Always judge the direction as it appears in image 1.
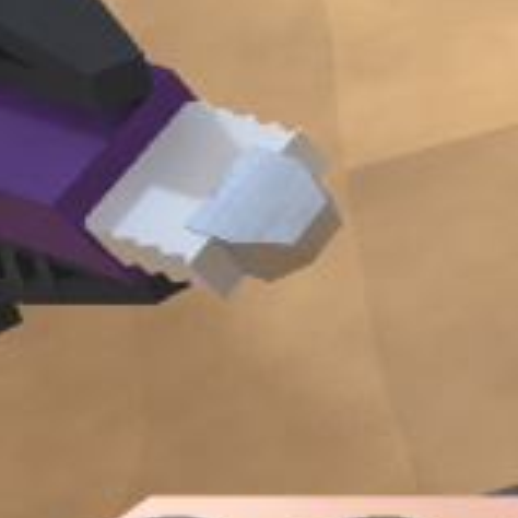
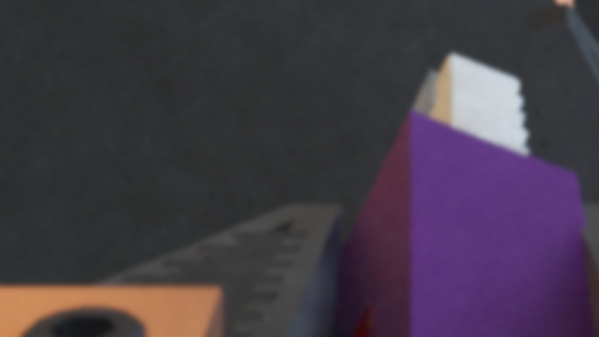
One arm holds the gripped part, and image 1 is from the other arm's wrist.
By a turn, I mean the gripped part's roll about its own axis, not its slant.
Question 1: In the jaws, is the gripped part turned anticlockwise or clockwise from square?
Anticlockwise
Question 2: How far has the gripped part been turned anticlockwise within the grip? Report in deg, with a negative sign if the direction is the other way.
24.3
